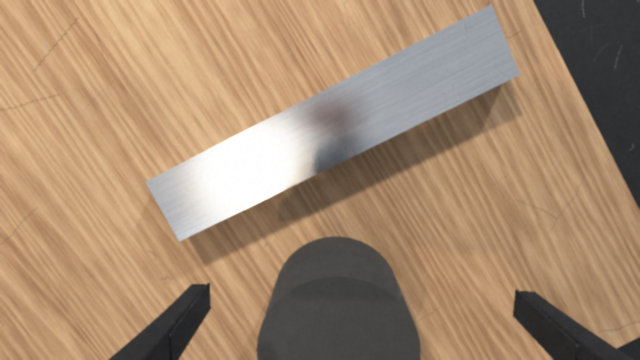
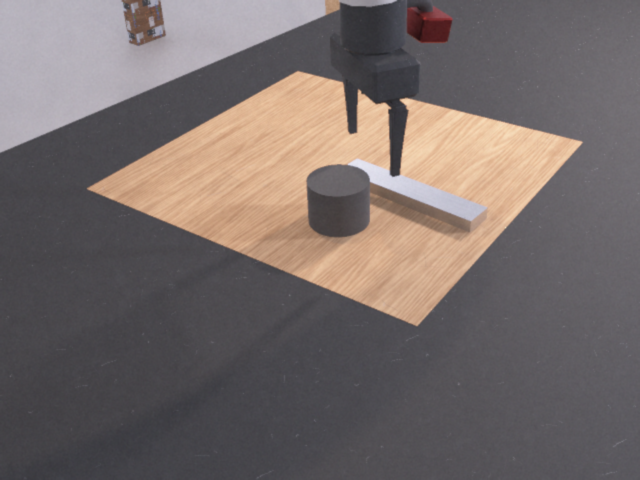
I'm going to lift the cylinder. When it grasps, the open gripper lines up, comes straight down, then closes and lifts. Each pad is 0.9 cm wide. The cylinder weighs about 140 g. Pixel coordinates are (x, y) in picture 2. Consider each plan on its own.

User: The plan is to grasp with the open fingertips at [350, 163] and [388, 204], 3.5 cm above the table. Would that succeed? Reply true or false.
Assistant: false

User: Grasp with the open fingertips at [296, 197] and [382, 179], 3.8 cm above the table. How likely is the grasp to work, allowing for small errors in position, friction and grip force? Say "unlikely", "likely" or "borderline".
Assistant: likely

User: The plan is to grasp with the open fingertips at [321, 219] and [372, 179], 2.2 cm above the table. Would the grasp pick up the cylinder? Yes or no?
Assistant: Yes

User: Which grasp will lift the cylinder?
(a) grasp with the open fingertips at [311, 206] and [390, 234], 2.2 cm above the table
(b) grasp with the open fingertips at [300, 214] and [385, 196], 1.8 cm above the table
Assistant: (b)

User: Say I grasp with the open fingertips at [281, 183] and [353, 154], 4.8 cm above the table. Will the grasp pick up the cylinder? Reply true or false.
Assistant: false

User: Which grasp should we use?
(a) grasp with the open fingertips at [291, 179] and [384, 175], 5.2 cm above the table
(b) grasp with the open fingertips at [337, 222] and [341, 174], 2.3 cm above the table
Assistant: (b)

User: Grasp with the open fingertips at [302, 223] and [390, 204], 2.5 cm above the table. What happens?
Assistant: It slips out as the fingers close.

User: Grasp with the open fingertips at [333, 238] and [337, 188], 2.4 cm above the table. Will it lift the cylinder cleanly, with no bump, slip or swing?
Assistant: No.

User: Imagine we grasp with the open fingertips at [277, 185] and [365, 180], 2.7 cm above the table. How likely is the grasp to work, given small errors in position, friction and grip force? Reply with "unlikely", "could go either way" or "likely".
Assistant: unlikely

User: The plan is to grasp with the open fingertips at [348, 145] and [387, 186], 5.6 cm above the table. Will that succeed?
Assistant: No
